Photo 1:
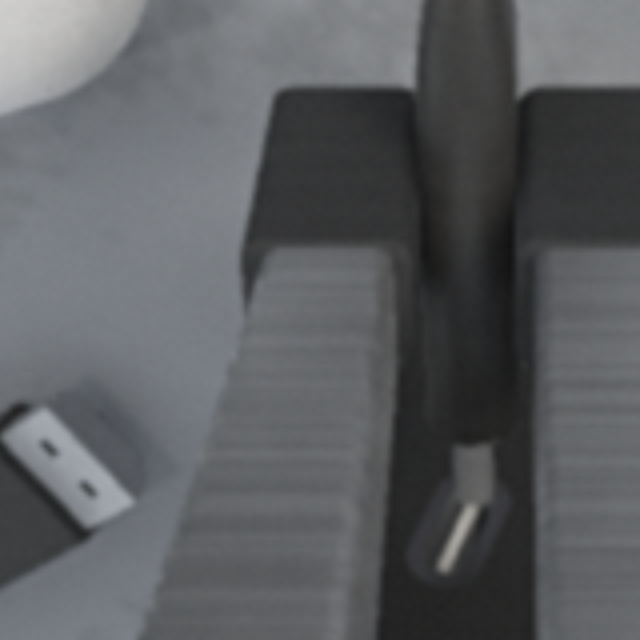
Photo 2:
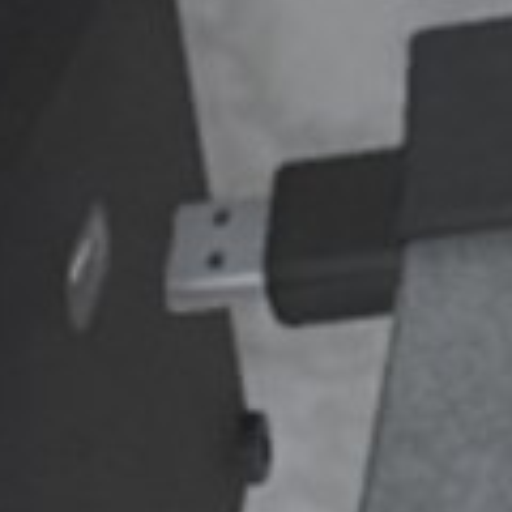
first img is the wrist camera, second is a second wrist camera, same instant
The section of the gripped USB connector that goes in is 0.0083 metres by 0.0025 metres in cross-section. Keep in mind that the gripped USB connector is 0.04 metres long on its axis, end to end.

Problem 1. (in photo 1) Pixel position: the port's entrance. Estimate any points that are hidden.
[459, 528]

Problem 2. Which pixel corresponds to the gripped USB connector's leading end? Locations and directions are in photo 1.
[475, 464]

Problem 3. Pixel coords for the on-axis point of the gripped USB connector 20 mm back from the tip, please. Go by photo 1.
[470, 229]

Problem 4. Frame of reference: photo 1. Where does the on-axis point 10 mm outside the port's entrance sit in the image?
[472, 420]

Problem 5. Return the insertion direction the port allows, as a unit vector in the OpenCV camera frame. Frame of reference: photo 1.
[-0.11, 0.85, 0.52]

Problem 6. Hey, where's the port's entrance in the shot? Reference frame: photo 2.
[88, 265]

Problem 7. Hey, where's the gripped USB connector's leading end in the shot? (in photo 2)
[174, 258]

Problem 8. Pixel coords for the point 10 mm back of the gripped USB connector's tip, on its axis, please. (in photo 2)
[324, 238]

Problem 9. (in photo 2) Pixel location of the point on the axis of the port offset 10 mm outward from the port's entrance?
[241, 255]

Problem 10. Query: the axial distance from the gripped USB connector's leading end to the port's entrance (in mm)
5 mm

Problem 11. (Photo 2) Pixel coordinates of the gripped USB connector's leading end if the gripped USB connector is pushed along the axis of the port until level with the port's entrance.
[92, 263]

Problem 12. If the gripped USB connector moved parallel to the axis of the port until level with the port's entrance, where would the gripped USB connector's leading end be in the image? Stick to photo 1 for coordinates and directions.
[468, 521]

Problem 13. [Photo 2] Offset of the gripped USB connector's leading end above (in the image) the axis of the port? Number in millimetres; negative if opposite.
0

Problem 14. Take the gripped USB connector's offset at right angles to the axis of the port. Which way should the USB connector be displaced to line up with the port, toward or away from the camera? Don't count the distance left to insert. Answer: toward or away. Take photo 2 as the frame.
toward

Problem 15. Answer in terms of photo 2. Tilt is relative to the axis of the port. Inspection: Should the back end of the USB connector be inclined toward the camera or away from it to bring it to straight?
The back end should be inclined 5° away from the camera.

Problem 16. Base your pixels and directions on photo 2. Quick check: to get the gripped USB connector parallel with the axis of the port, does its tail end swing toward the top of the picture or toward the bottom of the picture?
down

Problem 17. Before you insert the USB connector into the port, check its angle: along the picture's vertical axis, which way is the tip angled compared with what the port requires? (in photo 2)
Down

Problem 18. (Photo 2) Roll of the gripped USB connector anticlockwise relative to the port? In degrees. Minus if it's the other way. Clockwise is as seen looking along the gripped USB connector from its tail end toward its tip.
18

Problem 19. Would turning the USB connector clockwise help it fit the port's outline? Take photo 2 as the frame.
Yes.

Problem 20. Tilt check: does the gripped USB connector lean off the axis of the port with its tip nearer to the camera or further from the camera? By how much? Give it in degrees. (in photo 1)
further, 1 deg
